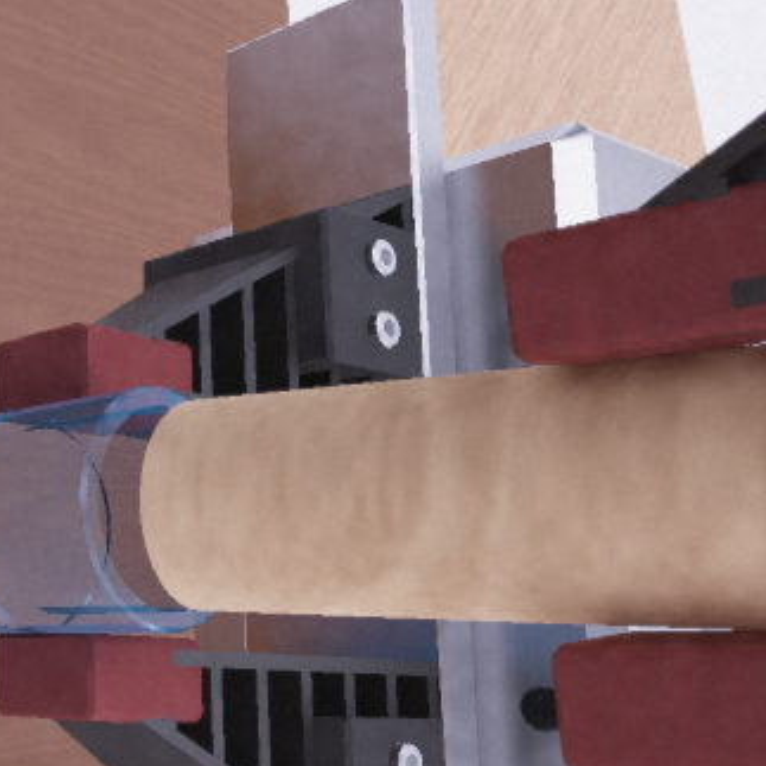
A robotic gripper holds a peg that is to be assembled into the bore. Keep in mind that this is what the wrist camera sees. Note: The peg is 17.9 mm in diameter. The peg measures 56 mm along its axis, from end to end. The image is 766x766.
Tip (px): (198, 505)
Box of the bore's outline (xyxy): [98, 406, 232, 612]

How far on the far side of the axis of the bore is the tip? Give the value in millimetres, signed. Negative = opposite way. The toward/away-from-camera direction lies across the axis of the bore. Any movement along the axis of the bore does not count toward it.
-3

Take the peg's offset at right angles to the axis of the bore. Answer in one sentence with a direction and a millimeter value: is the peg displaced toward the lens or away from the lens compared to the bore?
It is displaced 3 mm toward the lens.
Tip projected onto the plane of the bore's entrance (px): (145, 509)
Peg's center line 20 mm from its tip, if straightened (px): (453, 481)

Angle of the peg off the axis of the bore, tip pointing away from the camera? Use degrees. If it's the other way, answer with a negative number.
-6

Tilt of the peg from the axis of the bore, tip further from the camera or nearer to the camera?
Nearer
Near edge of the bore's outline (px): (99, 514)

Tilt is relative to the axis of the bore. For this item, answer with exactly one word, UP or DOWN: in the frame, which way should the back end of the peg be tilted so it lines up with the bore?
UP

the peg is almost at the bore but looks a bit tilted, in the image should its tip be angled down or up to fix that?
its tip should be angled down.

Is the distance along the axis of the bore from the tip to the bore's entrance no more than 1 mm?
No
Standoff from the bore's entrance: 5 mm
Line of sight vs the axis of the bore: 55°
